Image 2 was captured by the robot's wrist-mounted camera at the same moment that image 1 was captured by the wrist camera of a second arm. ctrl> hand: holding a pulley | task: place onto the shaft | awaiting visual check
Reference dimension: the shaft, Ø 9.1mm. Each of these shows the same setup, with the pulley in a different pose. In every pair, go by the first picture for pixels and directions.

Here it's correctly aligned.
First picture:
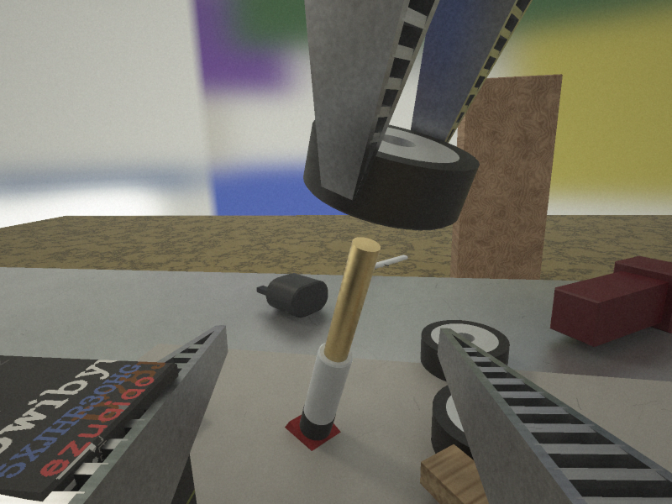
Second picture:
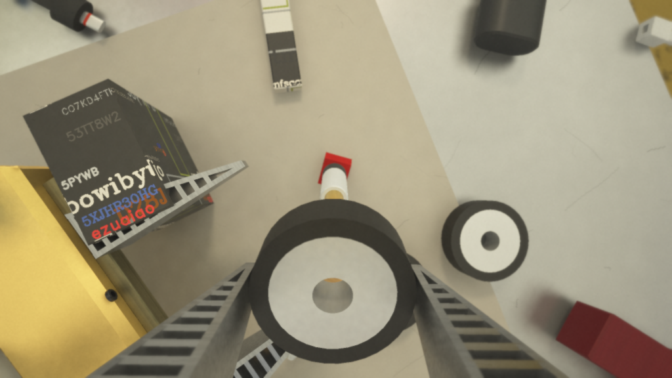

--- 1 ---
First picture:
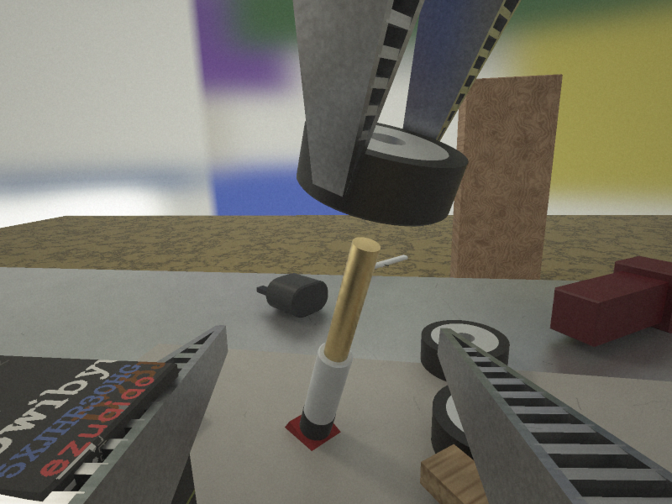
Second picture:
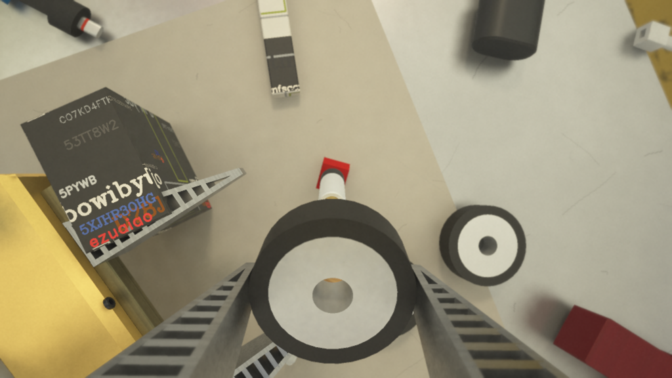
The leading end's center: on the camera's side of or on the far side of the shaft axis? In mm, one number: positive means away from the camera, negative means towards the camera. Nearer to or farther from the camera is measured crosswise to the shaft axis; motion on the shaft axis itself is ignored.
2
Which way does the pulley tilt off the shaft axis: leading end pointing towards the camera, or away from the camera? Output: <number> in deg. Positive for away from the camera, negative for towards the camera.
0
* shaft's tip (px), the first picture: (366,244)
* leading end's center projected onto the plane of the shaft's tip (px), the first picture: (359,239)
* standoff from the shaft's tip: 16 mm

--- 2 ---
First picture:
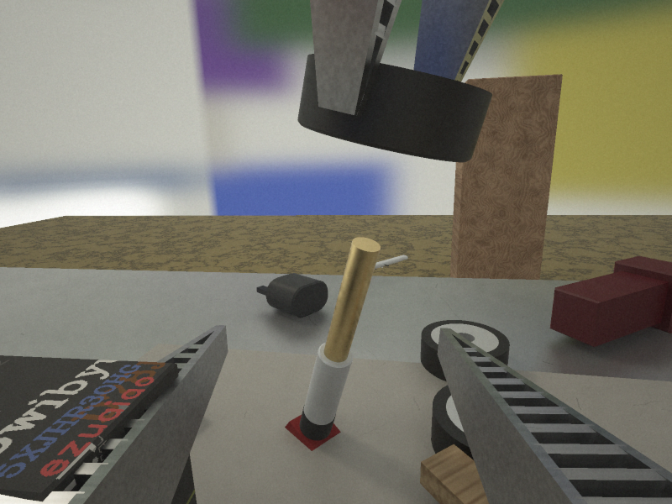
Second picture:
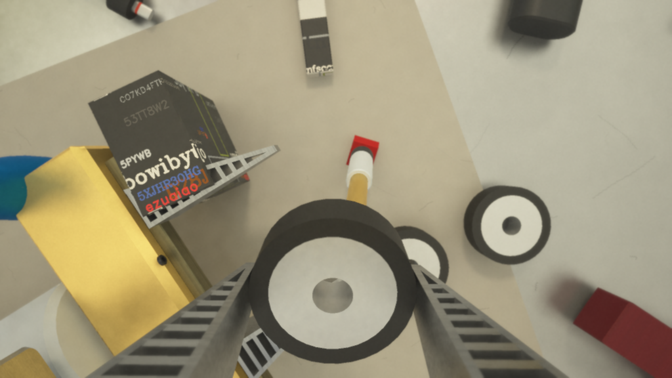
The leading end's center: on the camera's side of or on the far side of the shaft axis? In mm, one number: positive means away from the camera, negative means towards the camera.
-4
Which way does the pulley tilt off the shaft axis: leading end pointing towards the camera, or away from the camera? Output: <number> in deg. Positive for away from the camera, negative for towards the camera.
-7
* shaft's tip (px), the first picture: (366,244)
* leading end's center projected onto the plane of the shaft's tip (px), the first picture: (354,246)
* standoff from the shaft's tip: 32 mm

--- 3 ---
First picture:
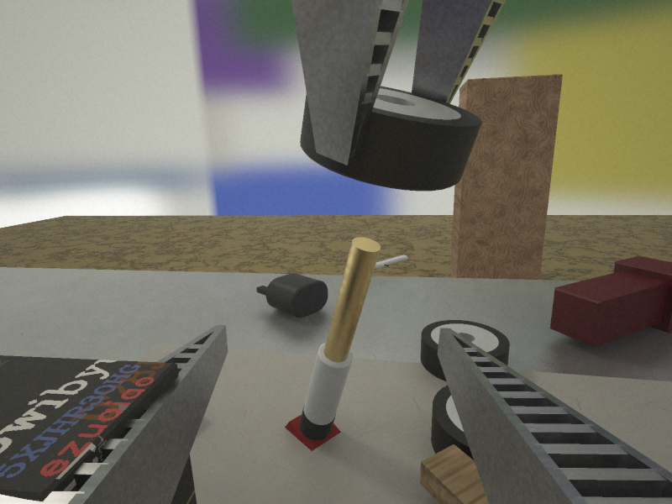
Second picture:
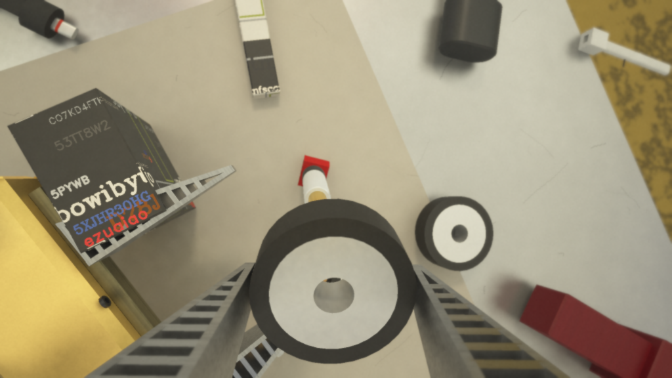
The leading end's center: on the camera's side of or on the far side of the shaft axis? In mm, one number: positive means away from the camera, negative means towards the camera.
1
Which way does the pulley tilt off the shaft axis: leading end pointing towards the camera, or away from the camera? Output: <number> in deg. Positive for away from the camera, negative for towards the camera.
2
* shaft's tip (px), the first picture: (366,244)
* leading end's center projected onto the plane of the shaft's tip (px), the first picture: (358,239)
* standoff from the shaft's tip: 26 mm

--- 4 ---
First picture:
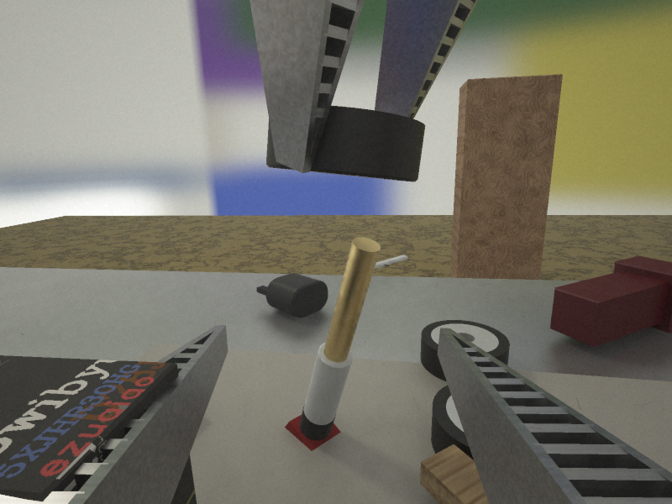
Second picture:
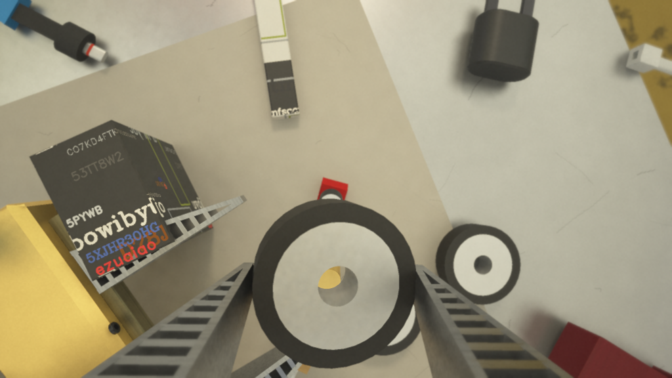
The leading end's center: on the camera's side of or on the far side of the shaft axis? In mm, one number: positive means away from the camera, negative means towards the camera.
6
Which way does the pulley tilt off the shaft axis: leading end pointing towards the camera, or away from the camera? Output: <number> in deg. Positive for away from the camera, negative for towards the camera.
-17
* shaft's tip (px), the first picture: (366,244)
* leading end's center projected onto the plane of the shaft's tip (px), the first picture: (330,226)
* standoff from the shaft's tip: 18 mm

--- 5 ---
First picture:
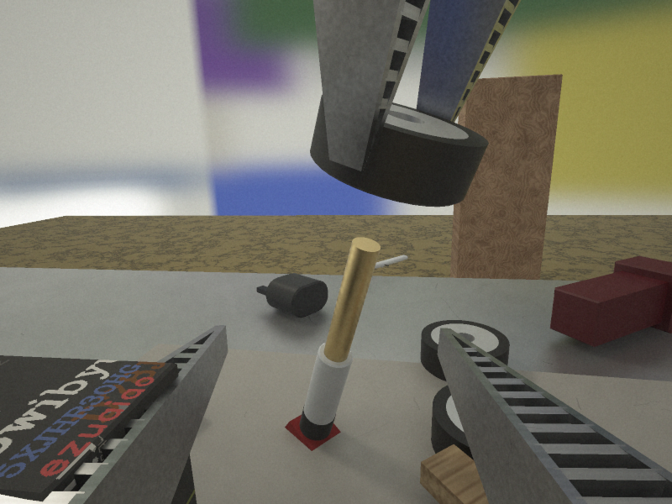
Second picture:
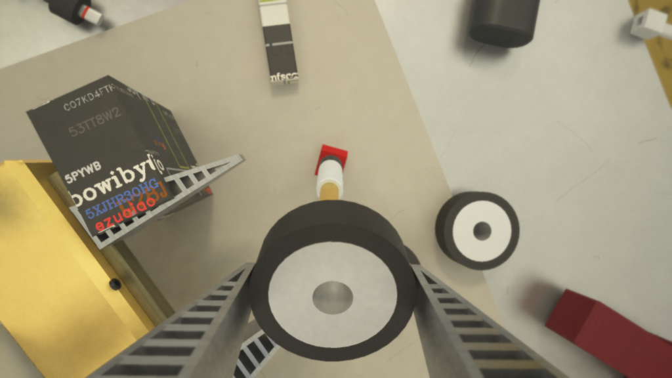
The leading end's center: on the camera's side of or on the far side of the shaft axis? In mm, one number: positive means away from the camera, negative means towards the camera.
2
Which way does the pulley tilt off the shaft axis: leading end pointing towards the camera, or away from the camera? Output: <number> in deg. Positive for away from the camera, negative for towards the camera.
1
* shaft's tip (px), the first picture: (366,244)
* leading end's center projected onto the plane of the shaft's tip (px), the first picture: (367,241)
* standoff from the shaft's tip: 23 mm
